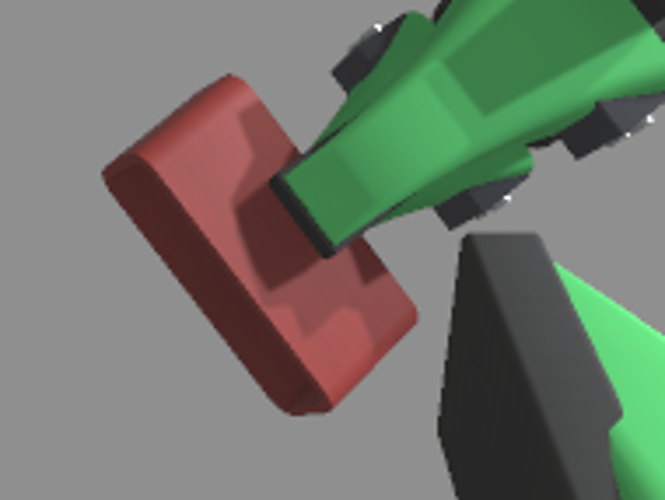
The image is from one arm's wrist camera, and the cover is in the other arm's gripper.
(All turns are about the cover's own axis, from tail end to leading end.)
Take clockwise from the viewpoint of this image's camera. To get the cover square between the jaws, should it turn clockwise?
No

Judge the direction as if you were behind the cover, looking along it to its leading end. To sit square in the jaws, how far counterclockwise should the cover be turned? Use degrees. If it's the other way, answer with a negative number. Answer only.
-9

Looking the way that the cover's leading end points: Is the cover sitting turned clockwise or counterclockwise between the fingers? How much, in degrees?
9° counterclockwise

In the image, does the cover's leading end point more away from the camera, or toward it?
Toward
